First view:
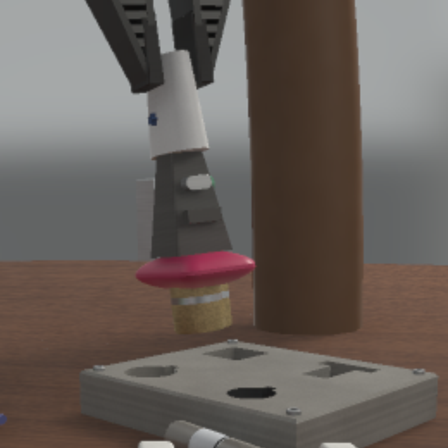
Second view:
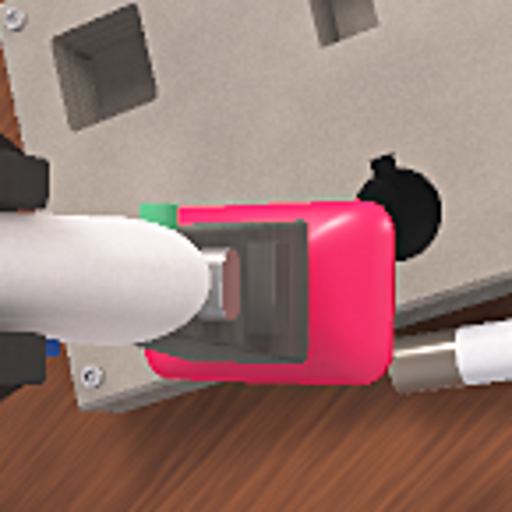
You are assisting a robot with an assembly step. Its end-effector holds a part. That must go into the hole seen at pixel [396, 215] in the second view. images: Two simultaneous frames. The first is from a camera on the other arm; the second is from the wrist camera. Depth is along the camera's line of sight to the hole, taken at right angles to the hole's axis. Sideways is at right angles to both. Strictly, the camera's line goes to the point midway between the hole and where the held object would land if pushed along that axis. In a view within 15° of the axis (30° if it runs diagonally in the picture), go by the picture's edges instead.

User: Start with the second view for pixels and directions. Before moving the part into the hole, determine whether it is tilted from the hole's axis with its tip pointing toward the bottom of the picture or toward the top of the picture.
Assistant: up
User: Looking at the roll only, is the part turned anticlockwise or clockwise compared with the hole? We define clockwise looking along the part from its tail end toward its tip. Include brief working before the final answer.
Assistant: Across its tip, its midline runs from (323, 354) to (325, 241)
Matched to the hole, that would run from (338, 352) to (310, 244)
So it's rolled about 17° clockwise
Answer: clockwise
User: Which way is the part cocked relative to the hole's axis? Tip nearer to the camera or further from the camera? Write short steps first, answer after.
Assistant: If it were straight, the part would be seen about 22° from end-on
It's seen about 27° from end-on
Its tail end leans 27 - 22 = 5° further from the camera, so its tip points nearer to the camera
Answer: nearer
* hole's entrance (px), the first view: (251, 393)
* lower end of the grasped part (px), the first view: (200, 330)
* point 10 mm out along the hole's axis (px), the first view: (251, 364)
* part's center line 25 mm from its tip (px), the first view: (191, 254)
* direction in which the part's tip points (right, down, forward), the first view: [0.12, 0.99, 0.12]
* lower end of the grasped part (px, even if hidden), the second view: (324, 298)
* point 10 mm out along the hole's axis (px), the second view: (378, 205)
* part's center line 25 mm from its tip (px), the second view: (246, 292)
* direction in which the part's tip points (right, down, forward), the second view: [0.44, 0.00, 0.90]
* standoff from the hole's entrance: 22.5 mm
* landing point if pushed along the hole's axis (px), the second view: (370, 310)
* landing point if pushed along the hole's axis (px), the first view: (200, 396)
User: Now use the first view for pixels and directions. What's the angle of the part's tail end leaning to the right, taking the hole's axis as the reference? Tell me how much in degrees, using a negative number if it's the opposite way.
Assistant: -6
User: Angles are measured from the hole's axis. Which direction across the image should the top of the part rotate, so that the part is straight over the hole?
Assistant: Right
